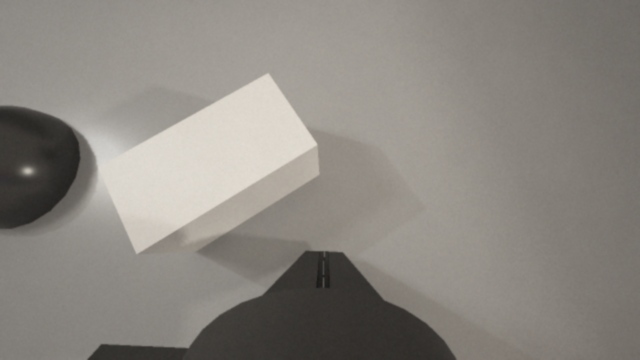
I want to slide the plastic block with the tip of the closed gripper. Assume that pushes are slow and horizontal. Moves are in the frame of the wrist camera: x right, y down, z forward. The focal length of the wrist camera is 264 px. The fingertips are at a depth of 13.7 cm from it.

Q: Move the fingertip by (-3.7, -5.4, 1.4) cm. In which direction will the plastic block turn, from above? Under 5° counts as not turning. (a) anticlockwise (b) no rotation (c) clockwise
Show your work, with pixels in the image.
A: The push goes from (324, 255) to (259, 153).
In the image, it goes mostly up.
The center of mass is at (227, 171). Projected to the push's height, it's at (237, 179).
The push's line passes right of the center of mass.
Pushing up, right of the center of mass, turns it counterclockwise.
Answer: a

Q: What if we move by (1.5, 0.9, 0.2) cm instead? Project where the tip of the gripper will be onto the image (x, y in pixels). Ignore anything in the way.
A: (351, 272)

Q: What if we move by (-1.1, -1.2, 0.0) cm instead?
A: (302, 231)

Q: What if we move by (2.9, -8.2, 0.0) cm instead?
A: (380, 98)
